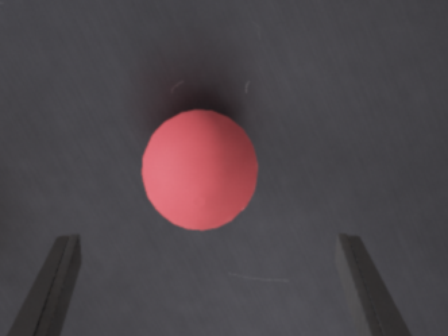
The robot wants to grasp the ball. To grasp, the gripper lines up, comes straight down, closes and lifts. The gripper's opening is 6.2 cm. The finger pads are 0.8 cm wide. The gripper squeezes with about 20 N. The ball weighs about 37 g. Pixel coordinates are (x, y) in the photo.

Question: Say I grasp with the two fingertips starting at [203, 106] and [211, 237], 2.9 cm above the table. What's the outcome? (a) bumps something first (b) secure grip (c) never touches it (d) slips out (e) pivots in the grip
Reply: b
